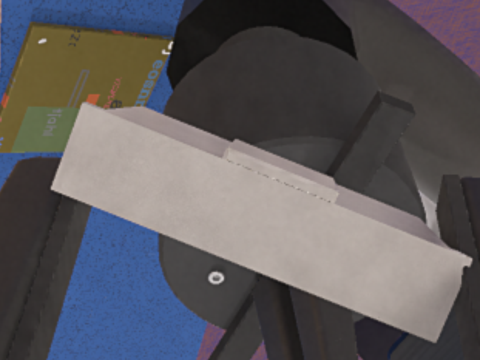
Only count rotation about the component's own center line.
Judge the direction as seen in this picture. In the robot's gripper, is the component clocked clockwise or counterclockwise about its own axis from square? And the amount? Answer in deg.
Clockwise, 19°
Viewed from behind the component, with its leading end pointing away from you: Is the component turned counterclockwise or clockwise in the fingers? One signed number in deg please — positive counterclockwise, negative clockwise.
-19
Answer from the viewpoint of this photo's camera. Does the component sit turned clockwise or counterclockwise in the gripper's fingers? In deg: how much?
Clockwise, 19°
